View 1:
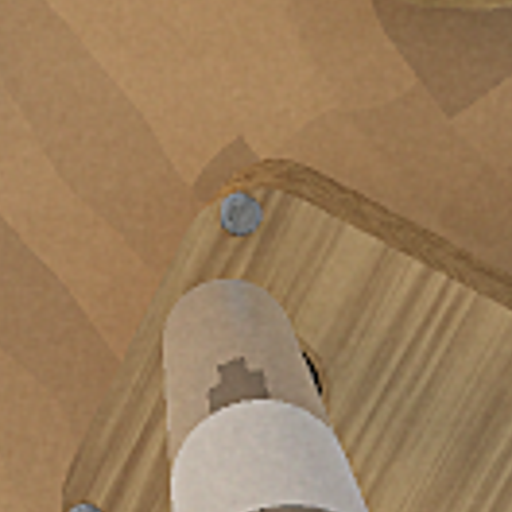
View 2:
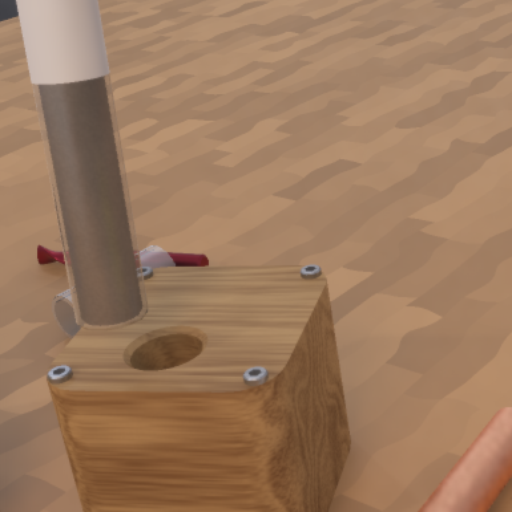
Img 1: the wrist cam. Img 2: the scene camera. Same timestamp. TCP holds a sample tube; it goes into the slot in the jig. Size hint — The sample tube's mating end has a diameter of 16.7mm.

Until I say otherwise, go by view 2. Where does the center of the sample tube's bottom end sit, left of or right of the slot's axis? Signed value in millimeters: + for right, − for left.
-10.3
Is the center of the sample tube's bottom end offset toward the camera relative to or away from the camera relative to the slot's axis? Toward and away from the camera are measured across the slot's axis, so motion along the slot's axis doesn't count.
toward
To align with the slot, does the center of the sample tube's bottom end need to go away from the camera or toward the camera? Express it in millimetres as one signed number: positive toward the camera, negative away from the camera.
-2.9
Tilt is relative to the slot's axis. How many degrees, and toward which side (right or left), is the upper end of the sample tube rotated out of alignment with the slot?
3° to the right
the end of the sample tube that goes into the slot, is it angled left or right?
left
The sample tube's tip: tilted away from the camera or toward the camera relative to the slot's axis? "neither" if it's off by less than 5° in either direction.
toward
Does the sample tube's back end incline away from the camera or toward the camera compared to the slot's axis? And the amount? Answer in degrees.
away, 7°
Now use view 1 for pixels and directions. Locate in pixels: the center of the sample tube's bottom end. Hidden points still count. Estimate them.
(227, 341)
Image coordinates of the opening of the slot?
(257, 397)
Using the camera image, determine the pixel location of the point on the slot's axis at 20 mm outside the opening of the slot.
(249, 432)
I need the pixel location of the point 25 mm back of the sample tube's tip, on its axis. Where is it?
(239, 392)
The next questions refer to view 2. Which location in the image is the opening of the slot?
(165, 347)
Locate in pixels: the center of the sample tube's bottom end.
(113, 318)
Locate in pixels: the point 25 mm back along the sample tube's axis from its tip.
(95, 217)
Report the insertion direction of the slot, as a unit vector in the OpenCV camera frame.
[0.10, 0.91, 0.40]
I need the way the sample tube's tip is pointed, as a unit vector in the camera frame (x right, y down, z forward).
[0.09, 0.96, 0.27]
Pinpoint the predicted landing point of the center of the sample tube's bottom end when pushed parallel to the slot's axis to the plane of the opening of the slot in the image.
(124, 364)
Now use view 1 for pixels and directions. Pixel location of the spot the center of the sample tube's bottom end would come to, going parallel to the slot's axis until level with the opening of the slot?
(234, 324)
